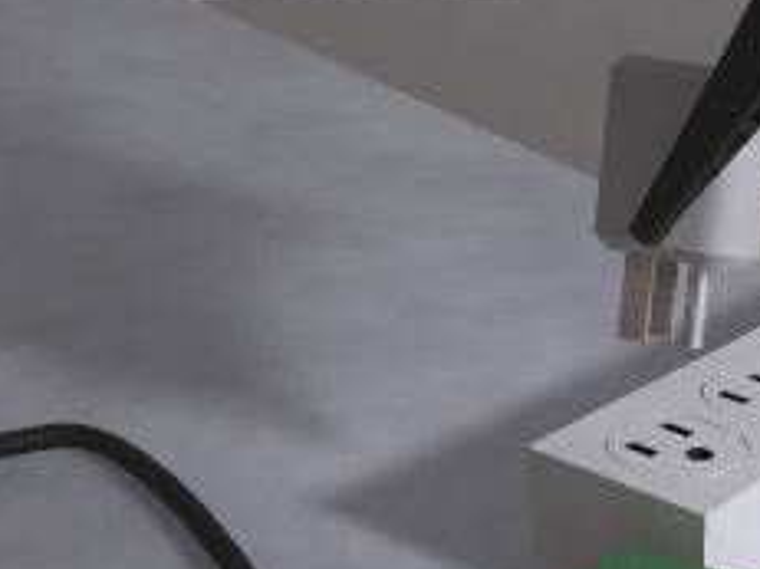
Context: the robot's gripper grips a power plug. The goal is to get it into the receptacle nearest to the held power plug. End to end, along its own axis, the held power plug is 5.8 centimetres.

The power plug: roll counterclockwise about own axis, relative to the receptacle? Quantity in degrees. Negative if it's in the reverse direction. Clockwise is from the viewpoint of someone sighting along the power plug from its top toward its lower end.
11

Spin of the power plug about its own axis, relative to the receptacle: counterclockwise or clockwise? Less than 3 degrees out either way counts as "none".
counterclockwise

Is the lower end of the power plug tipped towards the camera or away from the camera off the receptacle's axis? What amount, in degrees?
16 degrees towards

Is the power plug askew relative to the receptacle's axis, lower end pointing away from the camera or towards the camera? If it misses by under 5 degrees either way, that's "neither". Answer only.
towards

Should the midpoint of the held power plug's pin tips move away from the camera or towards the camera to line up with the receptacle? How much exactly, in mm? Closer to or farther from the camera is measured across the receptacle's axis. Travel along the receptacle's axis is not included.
5.1 mm towards

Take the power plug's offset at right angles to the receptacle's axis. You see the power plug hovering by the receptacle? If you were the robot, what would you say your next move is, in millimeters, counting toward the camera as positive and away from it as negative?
+5.1 mm

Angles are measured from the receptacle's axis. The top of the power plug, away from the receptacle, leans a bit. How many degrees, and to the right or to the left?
6° to the right

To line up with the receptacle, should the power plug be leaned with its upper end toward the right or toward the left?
Its upper end should be leaned toward the left.

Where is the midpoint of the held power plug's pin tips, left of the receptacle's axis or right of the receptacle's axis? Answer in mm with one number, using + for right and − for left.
-2.8

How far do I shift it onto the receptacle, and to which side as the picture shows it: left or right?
2.8 mm to the right

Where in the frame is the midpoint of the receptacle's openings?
(677, 446)

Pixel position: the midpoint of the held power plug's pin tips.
(666, 343)

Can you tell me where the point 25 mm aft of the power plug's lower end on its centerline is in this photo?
(680, 226)

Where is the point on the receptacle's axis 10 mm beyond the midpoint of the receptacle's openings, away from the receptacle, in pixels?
(678, 405)

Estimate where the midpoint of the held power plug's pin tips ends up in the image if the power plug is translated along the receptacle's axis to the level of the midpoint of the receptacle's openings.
(665, 435)

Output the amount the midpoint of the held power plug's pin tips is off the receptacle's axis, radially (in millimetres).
5.8
